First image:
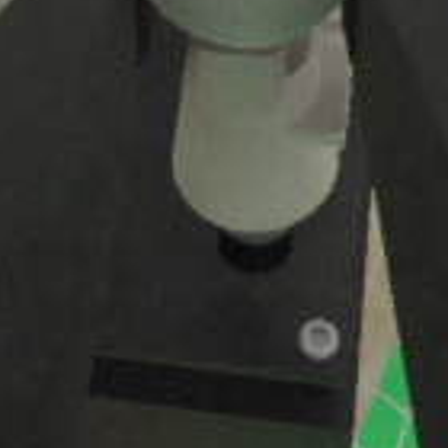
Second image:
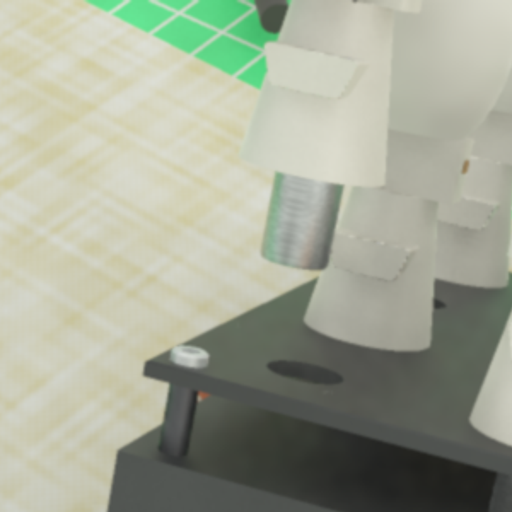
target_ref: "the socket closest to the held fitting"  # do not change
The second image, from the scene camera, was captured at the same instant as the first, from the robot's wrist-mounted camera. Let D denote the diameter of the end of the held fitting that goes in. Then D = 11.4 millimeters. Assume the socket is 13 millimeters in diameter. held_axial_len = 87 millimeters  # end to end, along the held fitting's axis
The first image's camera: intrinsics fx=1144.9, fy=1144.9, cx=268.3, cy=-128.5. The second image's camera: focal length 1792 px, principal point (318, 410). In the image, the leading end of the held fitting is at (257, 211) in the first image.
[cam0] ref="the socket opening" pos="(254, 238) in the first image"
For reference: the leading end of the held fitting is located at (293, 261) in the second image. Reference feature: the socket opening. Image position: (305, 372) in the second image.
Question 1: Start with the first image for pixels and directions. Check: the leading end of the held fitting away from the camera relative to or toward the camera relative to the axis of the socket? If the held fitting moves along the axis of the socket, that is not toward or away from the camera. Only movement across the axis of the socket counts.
Toward
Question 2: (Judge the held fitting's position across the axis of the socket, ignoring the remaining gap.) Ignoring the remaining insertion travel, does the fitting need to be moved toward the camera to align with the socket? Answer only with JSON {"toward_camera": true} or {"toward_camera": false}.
{"toward_camera": false}
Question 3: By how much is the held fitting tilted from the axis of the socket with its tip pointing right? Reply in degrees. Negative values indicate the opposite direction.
1
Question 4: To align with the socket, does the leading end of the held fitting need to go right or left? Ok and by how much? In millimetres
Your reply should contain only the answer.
0 mm
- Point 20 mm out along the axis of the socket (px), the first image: (254, 173)
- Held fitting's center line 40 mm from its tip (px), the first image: (251, 51)
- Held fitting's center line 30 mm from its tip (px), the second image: (329, 78)
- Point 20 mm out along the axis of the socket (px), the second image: (328, 255)
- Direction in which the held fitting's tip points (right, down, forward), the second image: [-0.19, 0.95, 0.25]
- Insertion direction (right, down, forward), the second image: [-0.19, 0.95, 0.26]
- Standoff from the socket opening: 18 mm
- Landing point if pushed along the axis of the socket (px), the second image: (273, 365)
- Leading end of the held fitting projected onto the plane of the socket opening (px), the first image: (257, 268)
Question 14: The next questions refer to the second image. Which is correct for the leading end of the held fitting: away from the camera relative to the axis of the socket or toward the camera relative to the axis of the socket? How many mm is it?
0 mm
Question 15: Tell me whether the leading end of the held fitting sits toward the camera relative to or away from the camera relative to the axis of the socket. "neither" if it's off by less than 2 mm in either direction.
neither
